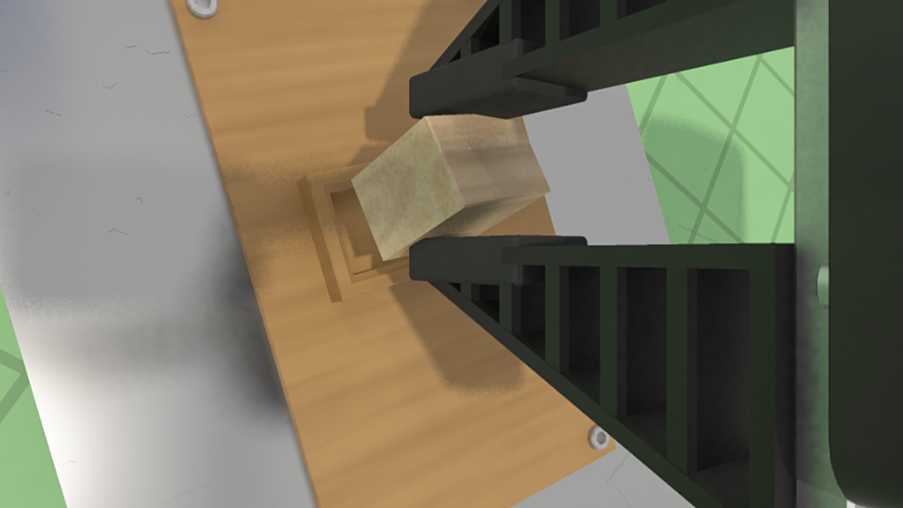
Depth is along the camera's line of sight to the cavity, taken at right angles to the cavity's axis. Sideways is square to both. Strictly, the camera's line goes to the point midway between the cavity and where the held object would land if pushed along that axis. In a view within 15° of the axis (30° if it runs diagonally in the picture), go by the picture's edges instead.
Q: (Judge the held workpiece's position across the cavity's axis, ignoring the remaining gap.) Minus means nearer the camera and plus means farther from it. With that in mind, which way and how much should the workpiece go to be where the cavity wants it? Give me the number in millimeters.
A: +3.1 mm
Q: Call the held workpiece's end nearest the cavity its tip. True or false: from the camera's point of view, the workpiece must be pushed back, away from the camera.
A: True
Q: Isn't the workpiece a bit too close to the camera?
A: Yes
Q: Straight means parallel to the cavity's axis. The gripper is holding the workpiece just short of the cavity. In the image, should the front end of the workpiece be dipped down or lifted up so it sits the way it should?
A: up
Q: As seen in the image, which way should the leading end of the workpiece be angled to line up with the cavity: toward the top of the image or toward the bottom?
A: top
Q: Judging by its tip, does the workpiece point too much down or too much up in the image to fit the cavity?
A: down
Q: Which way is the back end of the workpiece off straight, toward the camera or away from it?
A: Away from the camera, by 15°.
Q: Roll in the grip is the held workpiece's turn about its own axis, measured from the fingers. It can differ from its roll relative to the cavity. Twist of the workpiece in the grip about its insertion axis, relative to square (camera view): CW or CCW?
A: CCW
